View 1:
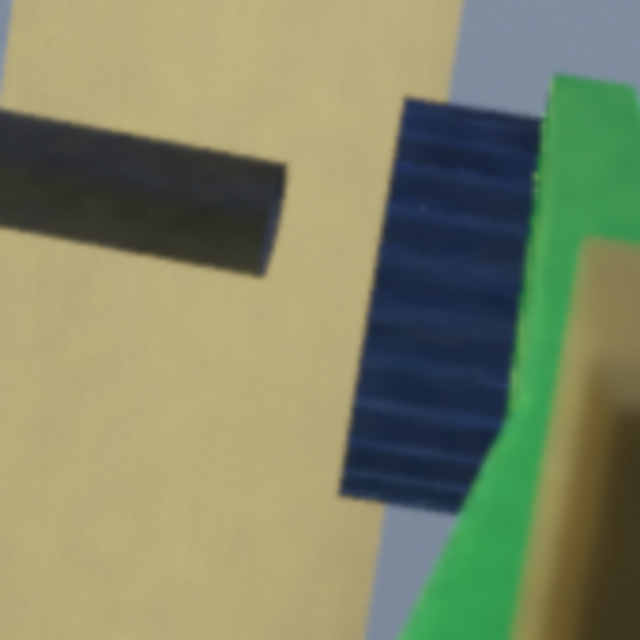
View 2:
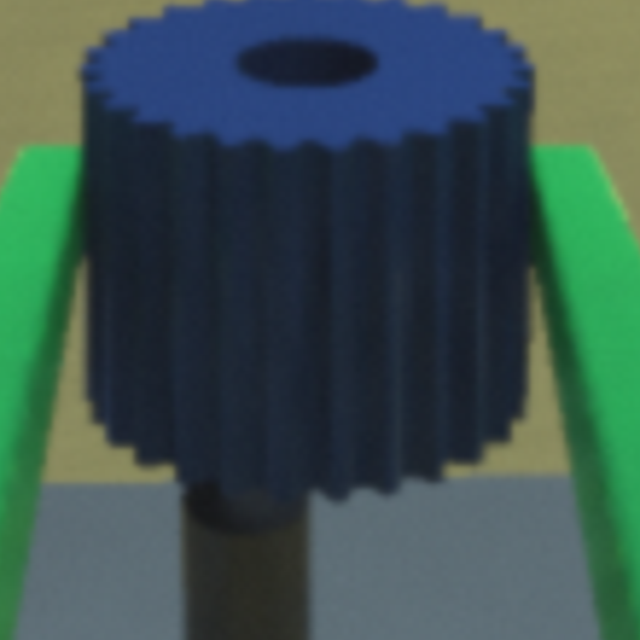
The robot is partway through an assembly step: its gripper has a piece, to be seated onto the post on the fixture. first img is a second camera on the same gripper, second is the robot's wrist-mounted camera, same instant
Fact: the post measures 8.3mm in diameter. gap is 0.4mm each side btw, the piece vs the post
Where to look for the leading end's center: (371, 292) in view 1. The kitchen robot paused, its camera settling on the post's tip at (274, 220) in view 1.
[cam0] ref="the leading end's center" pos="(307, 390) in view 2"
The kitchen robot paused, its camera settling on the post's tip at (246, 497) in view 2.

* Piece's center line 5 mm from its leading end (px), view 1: (440, 303)
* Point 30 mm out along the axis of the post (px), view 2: (245, 61)
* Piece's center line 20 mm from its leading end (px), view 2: (307, 89)
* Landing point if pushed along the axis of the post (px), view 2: (307, 497)
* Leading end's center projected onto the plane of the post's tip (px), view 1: (266, 272)
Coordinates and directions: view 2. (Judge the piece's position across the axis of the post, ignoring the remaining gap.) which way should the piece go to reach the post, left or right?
left
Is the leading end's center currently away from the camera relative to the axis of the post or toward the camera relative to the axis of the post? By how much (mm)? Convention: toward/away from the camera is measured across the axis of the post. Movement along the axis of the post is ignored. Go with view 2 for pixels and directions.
0 mm
